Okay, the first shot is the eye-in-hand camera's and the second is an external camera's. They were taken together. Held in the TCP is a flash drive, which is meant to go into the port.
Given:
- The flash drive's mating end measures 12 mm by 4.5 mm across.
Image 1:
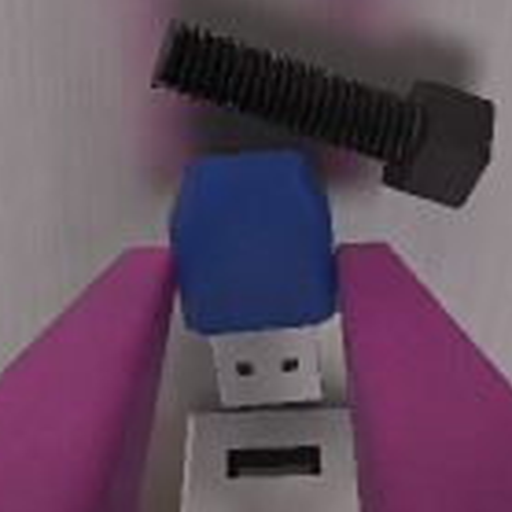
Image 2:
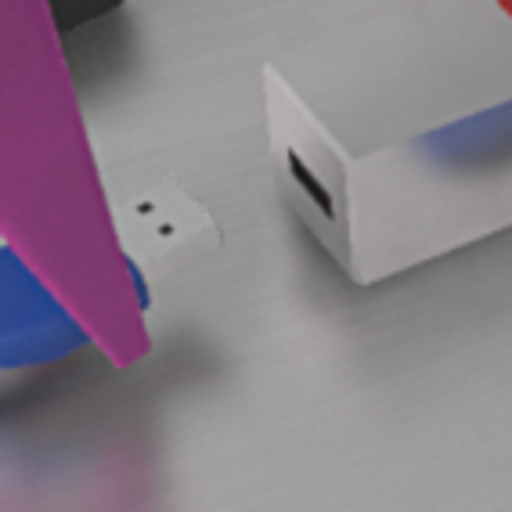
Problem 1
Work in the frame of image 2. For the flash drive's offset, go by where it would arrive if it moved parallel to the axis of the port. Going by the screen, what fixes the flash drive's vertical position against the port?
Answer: Bring it lower
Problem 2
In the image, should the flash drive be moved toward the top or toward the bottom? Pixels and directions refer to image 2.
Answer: Bottom
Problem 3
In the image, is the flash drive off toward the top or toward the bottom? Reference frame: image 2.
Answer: Top
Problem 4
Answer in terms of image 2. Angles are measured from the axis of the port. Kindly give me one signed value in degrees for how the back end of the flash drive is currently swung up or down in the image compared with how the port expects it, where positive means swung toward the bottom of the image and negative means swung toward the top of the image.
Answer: +8.0°
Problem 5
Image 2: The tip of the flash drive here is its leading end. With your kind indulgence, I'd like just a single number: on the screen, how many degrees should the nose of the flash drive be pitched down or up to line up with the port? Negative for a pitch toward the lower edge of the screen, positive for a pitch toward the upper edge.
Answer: -8.0°
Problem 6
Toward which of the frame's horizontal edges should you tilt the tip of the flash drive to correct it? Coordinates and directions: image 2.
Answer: Toward the bottom edge
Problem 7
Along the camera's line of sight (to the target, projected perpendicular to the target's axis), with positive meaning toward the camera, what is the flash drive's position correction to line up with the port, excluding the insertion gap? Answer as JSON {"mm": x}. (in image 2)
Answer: {"mm": -2}
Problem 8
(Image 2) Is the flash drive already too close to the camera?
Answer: Yes
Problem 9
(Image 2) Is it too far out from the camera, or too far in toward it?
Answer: Too far in toward the camera, 2 mm.
